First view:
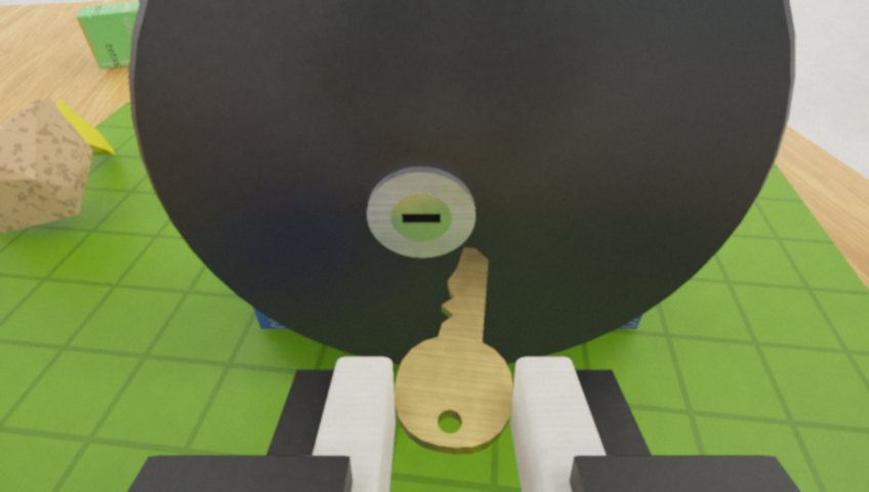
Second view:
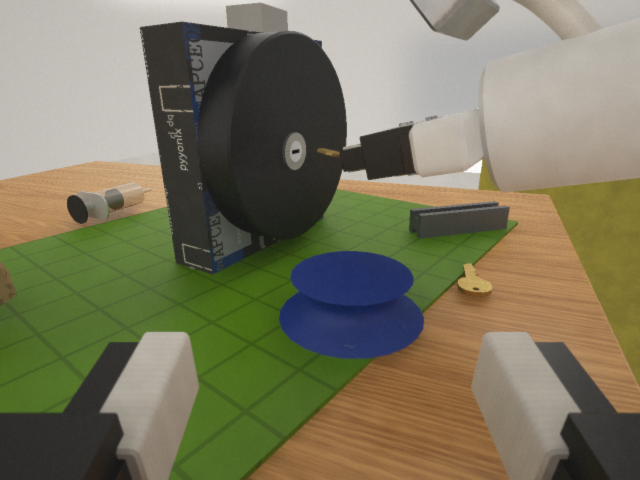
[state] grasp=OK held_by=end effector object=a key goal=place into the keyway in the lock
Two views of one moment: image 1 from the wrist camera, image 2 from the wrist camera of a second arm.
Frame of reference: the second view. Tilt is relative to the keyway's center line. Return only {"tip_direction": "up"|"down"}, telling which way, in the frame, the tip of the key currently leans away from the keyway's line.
{"tip_direction": "up"}
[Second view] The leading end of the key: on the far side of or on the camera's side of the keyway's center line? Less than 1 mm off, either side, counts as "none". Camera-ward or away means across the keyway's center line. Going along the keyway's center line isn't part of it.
Far side
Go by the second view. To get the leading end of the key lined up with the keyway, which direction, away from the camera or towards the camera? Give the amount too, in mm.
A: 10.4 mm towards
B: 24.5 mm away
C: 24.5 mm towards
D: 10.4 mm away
A
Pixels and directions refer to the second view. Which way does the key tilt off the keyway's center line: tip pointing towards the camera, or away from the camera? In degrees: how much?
Away, 7°
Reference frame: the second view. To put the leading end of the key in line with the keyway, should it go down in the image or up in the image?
Down
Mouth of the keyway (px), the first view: (421, 218)
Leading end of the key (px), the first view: (469, 251)
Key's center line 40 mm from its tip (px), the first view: (448, 432)
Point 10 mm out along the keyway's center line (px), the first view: (420, 246)
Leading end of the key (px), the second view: (318, 150)
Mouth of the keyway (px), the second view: (295, 151)
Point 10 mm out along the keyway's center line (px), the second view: (307, 152)
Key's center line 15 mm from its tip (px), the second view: (335, 154)
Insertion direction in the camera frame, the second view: [-0.85, -0.18, 0.50]
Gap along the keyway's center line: 11.8 mm
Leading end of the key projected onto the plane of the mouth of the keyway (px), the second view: (304, 148)
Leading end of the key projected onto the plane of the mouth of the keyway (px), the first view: (466, 217)
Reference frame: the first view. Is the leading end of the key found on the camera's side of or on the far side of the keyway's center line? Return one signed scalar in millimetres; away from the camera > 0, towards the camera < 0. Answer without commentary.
0.0
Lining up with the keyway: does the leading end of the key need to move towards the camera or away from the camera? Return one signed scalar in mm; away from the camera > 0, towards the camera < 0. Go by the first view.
0.0
